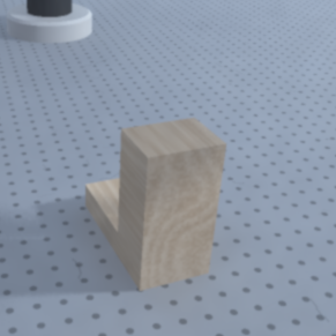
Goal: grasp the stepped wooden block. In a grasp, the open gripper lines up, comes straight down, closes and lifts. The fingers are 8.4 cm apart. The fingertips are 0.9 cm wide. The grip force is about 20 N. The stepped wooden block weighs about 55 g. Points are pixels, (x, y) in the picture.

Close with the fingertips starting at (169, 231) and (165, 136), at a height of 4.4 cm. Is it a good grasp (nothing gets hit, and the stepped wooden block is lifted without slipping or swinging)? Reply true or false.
true
